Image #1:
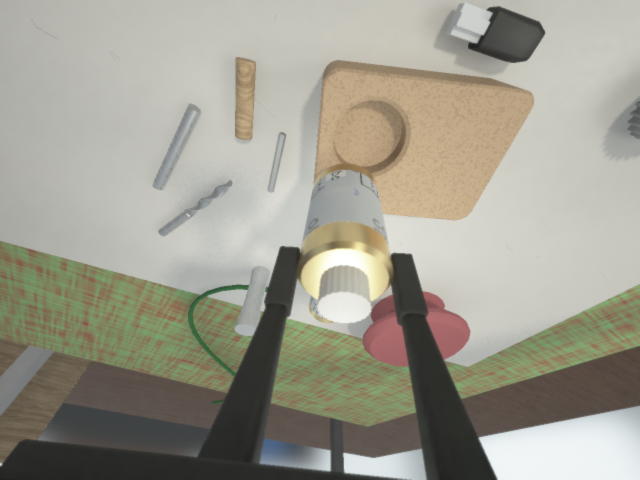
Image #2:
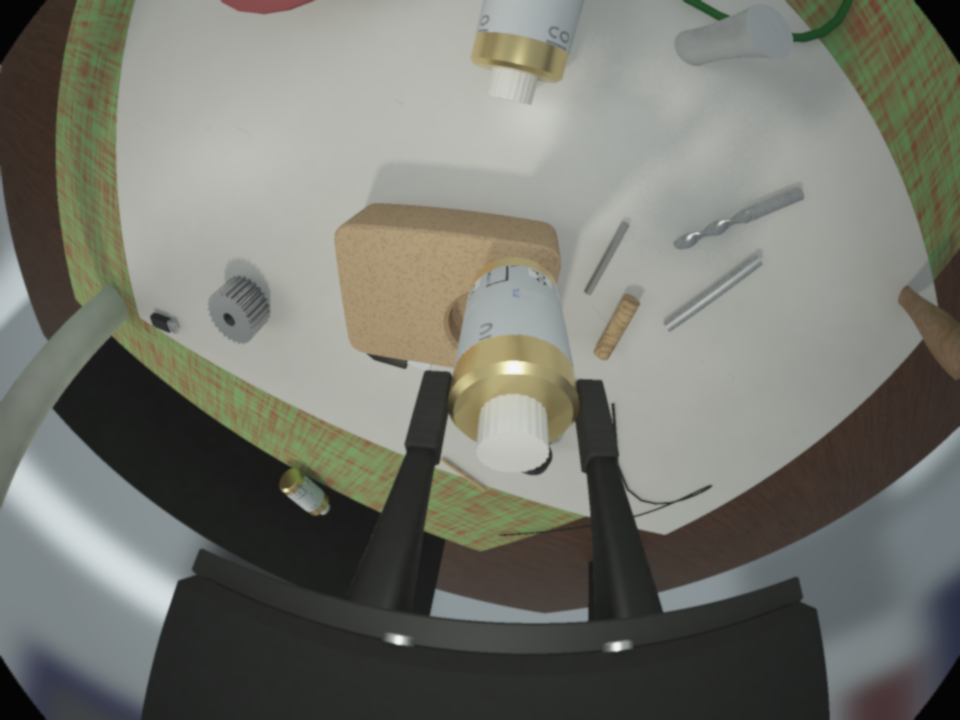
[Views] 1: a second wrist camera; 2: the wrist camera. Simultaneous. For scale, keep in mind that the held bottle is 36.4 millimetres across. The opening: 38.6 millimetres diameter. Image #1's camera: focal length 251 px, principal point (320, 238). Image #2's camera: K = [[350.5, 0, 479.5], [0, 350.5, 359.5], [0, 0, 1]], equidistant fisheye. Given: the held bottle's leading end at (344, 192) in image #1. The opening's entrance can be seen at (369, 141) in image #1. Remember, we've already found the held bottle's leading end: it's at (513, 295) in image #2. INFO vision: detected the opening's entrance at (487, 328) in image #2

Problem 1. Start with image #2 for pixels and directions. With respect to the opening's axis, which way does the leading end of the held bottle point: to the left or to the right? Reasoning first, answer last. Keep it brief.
Leading end at (513, 295)
50 mm back along its center line: (513, 380)
If it were straight, that would be at (503, 380)
The difference has a component of 9.7 px to the right
At about 3.33 px/mm, that's 9.7 / 3.33 = 2.9 mm
Its tail end leans asin(2.9 / 50) = 3° that way, so its leading end points to the left
Answer: left
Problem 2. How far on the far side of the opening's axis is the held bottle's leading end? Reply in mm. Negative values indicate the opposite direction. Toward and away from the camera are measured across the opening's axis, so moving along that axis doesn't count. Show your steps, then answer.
Image #2: leading end at (513, 295), opening at (487, 328)
Image #1: leading end at (344, 192), opening at (369, 141)
Let g be the gap along the axis, d the offset away from image #2's camera, and s the offset to the right in image #2
s ≈ 9.3 mm
In image #2 it looks -15.6 mm out along the axis: 0.59 g + 0.8 d - 0.04 s = -15.6
In image #1 it looks 19.5 mm out along the axis: 0.37 g - 0.78 d - 0.5 s = 19.5
Solving: g = 9.8 mm, d = -26.3 mm
Answer: -26.3
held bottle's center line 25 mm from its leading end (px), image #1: (344, 218)
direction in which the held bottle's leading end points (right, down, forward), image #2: [0.08, -0.65, 0.75]
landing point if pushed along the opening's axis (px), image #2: (515, 284)
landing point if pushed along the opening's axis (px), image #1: (343, 184)
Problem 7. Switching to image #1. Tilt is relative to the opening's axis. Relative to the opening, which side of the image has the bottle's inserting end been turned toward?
Right
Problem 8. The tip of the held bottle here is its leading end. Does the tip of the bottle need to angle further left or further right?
Further left
